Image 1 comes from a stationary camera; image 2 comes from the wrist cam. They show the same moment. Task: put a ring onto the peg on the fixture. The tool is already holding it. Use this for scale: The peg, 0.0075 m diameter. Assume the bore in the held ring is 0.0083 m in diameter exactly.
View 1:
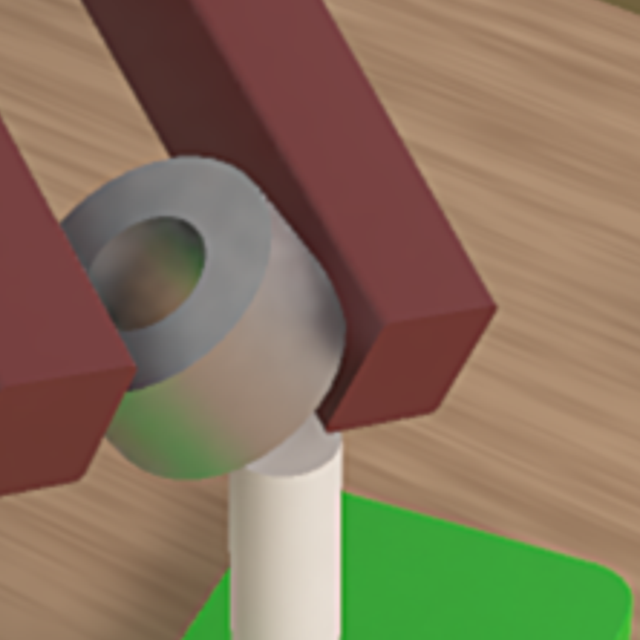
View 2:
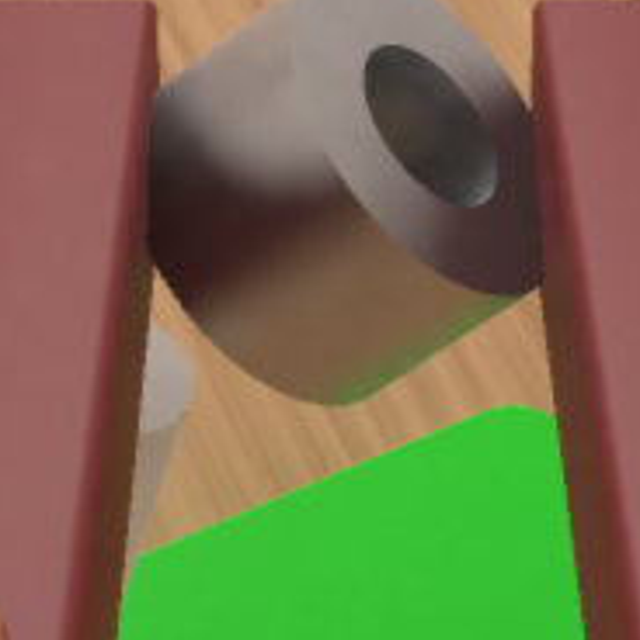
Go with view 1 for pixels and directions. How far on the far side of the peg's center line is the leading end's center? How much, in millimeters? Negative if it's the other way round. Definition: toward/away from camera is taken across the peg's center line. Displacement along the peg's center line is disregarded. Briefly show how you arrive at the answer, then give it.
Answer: View 1: leading end at (224,363), peg at (284,439)
View 2: leading end at (264,241), peg at (116,371)
Let g be the gap along the axis, d the offset away from view 1's camera, and s the offset to the right in view 1
s ≈ -3.8 mm
In view 1 it looks 4.9 mm out along the axis: 0.75 g + 0.66 d + 0.01 s = 4.9
In view 2 it looks 7.7 mm out along the axis: 0.65 g - 0.71 d + 0.25 s = 7.7
Solving: g = 9.6 mm, d = -3.4 mm
Answer: -3.4
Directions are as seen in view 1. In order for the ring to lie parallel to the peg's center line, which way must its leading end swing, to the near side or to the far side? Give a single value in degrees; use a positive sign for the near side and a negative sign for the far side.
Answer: 15
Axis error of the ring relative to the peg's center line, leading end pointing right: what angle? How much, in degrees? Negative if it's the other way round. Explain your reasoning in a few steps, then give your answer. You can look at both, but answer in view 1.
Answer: Leading end at (224,363)
10 mm back along its center line: (150,280)
If it were straight, that would be at (222,239)
The difference has a component of 71.9 px left
At about 16.43 px/mm, that's 71.9 / 16.43 = 4.4 mm
Its top leans asin(4.4 / 10) = 26° that way, so its leading end points right
Answer: 26
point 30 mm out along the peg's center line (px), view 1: (283,67)
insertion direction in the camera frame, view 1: [-0.07, 0.82, 0.57]
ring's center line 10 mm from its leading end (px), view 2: (418,133)
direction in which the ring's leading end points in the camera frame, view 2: [-0.69, 0.53, 0.50]
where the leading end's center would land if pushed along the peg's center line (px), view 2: (219,371)
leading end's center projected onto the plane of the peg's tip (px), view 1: (227,475)
